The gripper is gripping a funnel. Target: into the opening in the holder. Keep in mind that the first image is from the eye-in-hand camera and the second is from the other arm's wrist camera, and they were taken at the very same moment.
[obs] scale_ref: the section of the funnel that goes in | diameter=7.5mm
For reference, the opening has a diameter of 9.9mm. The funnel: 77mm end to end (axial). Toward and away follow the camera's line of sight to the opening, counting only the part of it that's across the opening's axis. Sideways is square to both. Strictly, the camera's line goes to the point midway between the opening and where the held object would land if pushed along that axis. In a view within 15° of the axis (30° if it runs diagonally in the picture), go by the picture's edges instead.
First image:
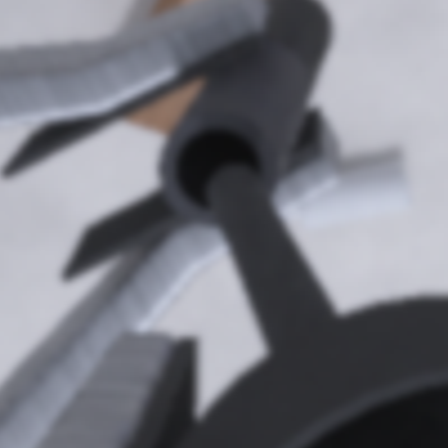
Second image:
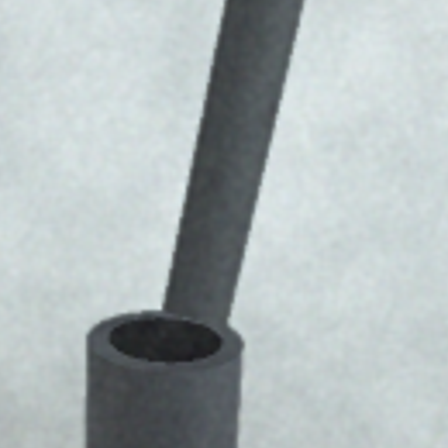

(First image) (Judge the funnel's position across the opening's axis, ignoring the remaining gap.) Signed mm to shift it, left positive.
3 mm
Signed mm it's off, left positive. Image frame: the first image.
-3 mm
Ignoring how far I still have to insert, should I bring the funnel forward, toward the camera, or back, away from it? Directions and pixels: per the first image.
I should bring it forward.
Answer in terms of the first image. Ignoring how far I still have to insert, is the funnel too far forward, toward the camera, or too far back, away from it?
It's too far back.
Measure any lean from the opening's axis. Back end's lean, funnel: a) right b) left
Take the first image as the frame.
a
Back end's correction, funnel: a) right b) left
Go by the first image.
b
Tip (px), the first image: [234, 190]
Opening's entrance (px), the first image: [218, 170]
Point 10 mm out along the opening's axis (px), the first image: [202, 201]
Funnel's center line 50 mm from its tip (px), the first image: [345, 418]
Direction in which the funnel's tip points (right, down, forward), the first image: [-0.31, -0.18, 0.93]
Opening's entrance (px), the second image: [165, 339]
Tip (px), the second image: [194, 317]
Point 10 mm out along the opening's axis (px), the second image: [169, 228]
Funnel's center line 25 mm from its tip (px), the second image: [256, 37]
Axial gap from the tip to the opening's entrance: 2 mm
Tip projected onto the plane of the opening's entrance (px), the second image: [193, 335]
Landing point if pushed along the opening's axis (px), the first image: [237, 185]
